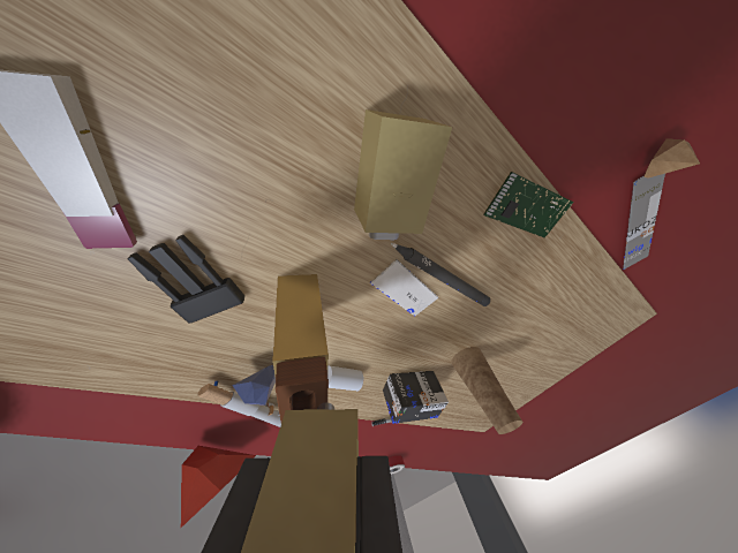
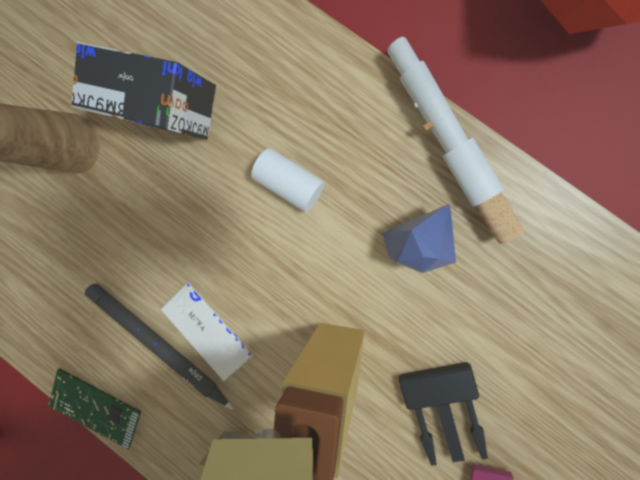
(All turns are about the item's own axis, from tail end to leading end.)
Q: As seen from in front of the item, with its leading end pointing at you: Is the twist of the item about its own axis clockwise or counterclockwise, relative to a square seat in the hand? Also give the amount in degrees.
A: 0.0°
